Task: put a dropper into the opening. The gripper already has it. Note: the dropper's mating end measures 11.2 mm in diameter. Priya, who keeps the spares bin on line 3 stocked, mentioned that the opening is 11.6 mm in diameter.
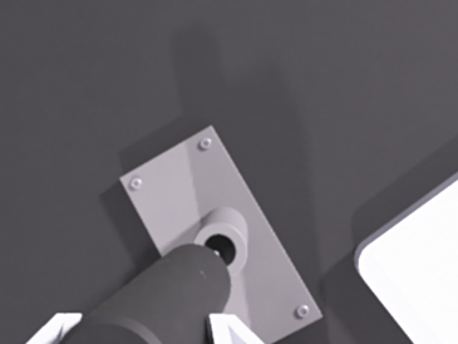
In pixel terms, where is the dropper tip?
x=215, y=255

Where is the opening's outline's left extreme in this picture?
x=202, y=250

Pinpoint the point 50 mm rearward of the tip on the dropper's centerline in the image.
x=185, y=292

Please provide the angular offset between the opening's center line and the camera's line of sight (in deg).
11°

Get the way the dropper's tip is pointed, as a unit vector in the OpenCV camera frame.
[0.26, 0.14, 0.95]

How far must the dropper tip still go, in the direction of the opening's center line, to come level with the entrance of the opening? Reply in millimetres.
Can't tell exactly from nearly end-on: about 10 to 33 mm. A side view would help.

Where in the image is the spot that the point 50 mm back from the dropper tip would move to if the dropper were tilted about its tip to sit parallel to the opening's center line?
x=202, y=300

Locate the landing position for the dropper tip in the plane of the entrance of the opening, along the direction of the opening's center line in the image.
x=219, y=240

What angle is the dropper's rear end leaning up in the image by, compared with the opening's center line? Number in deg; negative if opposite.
2

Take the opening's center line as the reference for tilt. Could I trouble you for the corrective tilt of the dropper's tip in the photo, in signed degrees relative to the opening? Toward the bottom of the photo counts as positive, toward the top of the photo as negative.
-2°

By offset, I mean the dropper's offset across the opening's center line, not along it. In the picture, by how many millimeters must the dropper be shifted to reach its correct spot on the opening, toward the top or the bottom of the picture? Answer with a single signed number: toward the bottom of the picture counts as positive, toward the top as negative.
+3.5 mm

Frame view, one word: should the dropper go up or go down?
down

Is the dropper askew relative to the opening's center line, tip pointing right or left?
Right

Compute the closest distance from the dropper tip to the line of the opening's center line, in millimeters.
3.5 mm
